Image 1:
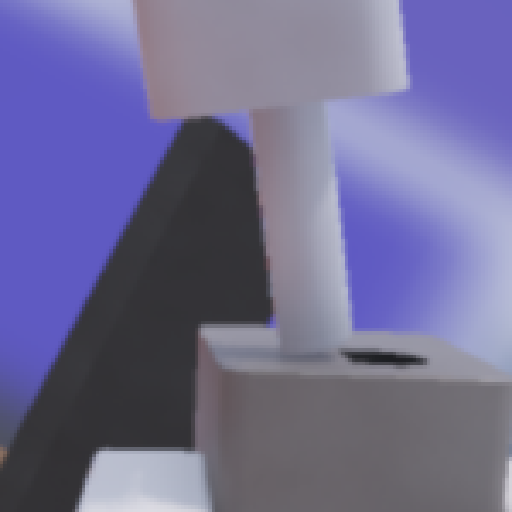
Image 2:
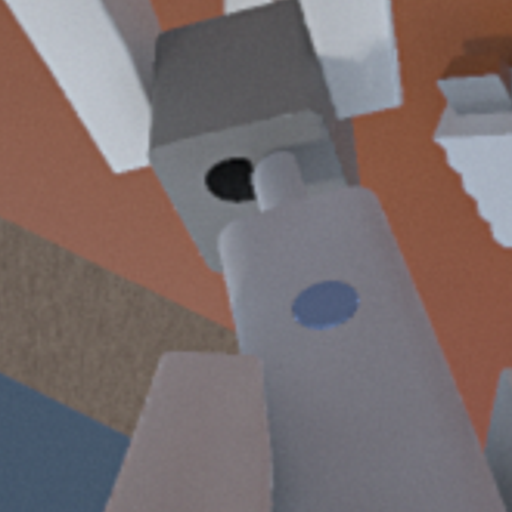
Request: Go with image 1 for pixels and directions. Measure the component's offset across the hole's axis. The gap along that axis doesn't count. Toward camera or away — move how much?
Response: 1.5 mm away from the camera.

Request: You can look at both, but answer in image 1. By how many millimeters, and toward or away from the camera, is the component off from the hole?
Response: 1.5 mm toward the camera.

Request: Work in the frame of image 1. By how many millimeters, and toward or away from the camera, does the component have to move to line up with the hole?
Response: 1.5 mm away from the camera.

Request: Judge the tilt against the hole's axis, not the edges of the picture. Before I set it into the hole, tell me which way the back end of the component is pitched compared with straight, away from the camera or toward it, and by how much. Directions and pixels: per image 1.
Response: Toward the camera by 11.8°

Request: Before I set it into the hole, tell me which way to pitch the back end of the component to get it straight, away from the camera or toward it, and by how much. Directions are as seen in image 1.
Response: Away from the camera by 11.8°

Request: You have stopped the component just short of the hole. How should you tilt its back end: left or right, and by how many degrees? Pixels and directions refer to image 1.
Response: Right, 8.9°

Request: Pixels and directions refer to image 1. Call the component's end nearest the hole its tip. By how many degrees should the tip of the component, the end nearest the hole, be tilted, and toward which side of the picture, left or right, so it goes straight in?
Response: 8.9° to the left

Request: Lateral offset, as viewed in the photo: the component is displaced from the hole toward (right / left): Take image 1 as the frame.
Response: Left

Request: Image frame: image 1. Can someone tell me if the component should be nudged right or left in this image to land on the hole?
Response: It should be nudged right.
